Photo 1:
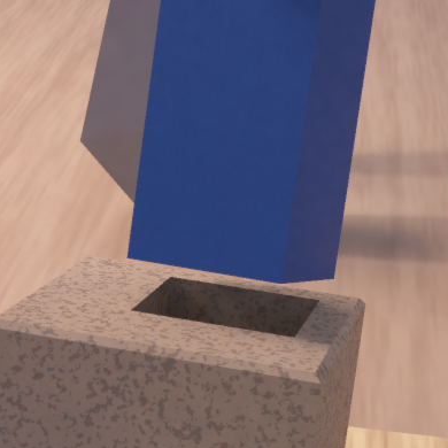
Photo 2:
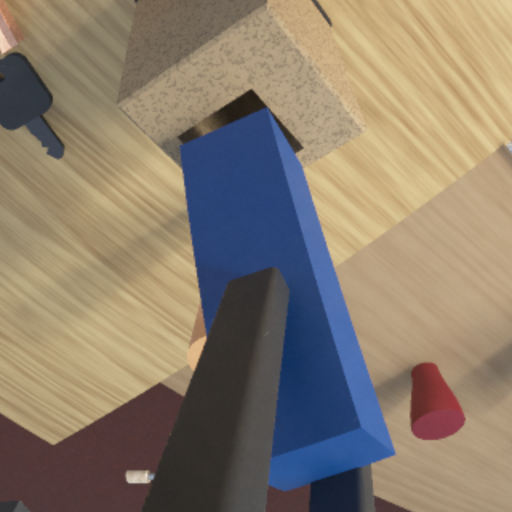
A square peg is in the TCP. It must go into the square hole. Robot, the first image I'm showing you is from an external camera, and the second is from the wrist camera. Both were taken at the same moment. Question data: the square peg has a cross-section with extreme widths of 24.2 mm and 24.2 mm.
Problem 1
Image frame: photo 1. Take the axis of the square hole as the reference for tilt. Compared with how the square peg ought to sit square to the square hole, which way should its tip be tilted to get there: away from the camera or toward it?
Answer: Away from the camera
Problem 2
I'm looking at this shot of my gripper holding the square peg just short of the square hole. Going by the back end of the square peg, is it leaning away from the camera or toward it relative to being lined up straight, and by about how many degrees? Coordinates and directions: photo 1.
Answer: Away from the camera, 8°
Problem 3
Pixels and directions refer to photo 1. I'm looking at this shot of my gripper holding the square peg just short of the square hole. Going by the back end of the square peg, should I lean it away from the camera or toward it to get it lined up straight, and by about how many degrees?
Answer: Toward the camera, 8°
